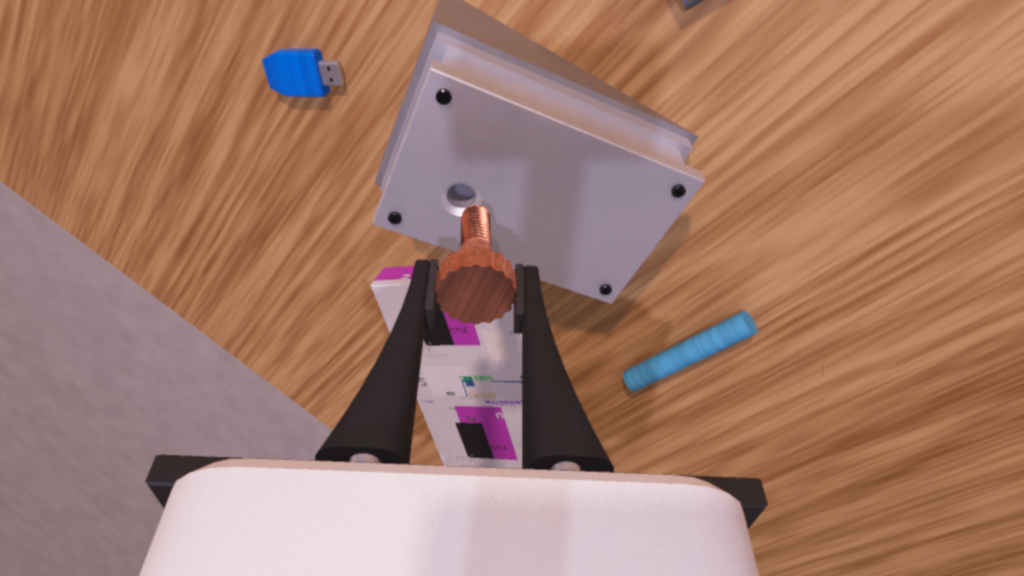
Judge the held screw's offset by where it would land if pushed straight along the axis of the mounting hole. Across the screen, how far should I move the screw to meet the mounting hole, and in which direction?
4.4 mm to the left
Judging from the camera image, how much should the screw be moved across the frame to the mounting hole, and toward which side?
4.4 mm toward the left
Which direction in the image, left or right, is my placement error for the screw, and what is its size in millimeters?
Right, 4.4 mm
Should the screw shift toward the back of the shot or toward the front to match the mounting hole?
Toward the back
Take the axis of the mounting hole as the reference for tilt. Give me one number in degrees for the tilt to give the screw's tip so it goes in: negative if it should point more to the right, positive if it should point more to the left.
-2°
